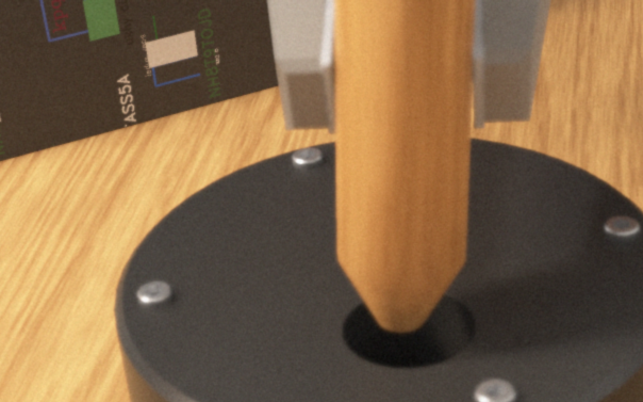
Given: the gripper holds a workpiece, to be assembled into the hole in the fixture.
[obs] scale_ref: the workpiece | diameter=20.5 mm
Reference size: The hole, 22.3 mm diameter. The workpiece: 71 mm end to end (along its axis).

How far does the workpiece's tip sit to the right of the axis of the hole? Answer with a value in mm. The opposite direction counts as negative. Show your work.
Leading end at (400, 320), hole at (408, 327)
Gap along the axis ≈ 2.7 mm
Pushed straight in, it lands at (401, 333)
Its miss has a component of 7.4 px to the left
Scale that way ≈ 6.02 px/mm
Offset = 7.4 / 6.02 = 1.2 mm
=> -1.2

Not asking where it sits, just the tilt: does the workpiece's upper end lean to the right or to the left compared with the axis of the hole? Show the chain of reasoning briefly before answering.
Leading end at (400, 320)
50 mm back along its center line: (404, 30)
If it were straight, that would be at (385, 40)
The difference has a component of 19.3 px to the right
At about 6.87 px/mm, that's 19.3 / 6.87 = 2.8 mm
Its upper end leans asin(2.8 / 50) = 3° that way, so its leading end points to the left
=> Right

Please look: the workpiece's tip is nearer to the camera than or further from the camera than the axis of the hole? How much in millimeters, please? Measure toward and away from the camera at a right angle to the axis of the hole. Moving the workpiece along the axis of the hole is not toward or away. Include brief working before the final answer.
Leading end at (400, 320), hole at (408, 327)
Gap along the axis ≈ 2.7 mm
Pushed straight in, it lands at (401, 333)
Its miss has a component of 5.0 px nearer to the camera
Scale that way ≈ 3.55 px/mm
Offset = 5.0 / 3.55 = 1.4 mm
=> Nearer, 1.4 mm

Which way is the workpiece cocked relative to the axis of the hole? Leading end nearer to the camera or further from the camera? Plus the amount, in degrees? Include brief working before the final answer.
If it were straight, the workpiece would be seen about 54° from end-on
It's seen about 58° from end-on
Its upper end leans 58 - 54 = 4° further from the camera, so its leading end points nearer to the camera
=> Nearer, 4°

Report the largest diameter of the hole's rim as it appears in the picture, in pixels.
133 px

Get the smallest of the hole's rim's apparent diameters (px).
78 px

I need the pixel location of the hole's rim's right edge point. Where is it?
(475, 324)

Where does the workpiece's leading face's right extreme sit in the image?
(423, 319)

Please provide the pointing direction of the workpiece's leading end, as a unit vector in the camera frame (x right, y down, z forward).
[0.04, 0.85, 0.52]

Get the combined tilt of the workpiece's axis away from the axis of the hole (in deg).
5°
